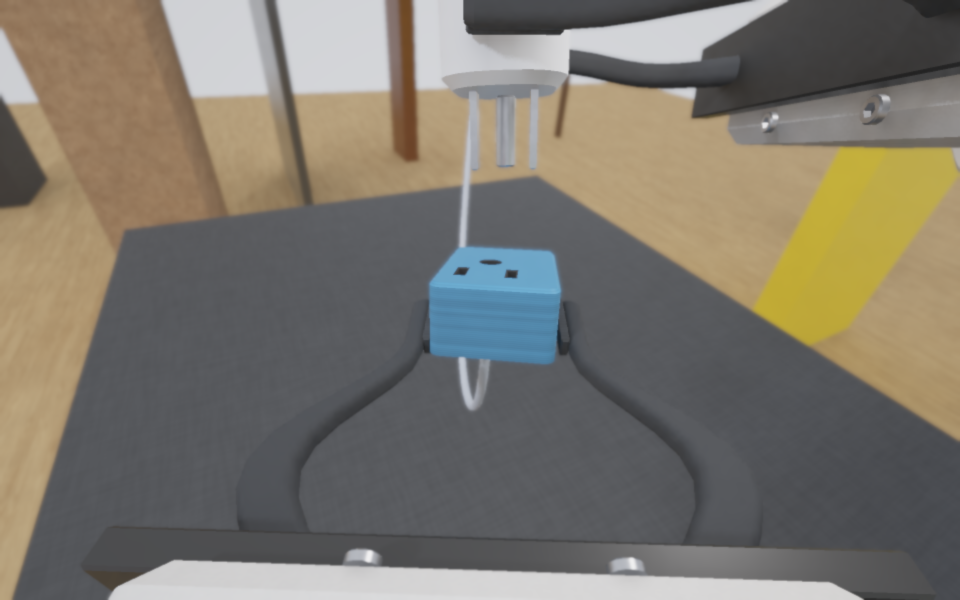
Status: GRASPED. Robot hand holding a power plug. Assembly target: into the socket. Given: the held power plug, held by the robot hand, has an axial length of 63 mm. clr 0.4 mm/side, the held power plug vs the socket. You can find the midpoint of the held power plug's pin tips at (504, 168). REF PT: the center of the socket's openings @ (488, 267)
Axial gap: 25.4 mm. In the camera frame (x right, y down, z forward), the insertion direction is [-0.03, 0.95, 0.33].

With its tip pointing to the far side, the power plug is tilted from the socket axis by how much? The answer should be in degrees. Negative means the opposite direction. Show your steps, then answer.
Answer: Tip at (504, 168)
20 mm back along its center line: (504, 72)
If it were straight, that would be at (508, 73)
The difference has a component of 0.2 px to the near side
At about 0.79 px/mm, that's 0.2 / 0.79 = 0.3 mm
Its tail end leans asin(0.3 / 20) = 1° that way, so its tip points to the far side
Answer: 1
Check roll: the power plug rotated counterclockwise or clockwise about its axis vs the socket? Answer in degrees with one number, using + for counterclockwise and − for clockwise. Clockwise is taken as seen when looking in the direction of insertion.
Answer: 2
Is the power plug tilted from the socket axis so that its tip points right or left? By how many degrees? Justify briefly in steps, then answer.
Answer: Tip at (504, 168)
20 mm back along its center line: (504, 72)
If it were straight, that would be at (508, 73)
The difference has a component of 4.2 px left
At about 4.56 px/mm, that's 4.2 / 4.56 = 0.9 mm
Its tail end leans asin(0.9 / 20) = 3° that way, so its tip points right
Answer: Right, 3°
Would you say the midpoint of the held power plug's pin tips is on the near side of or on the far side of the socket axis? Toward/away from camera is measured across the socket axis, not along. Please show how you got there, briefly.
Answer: Tip at (504, 168), socket at (488, 267)
Gap along the axis ≈ 25.4 mm
Pushed straight in, it lands at (500, 272)
Its miss has a component of 4.8 px to the near side
Scale that way ≈ 1.0 px/mm
Offset = 4.8 / 1.0 = 4.8 mm
Answer: Near side
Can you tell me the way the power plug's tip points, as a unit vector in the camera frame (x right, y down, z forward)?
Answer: [0.02, 0.94, 0.34]
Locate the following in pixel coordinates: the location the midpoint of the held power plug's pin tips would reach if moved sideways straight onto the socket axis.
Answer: (491, 167)
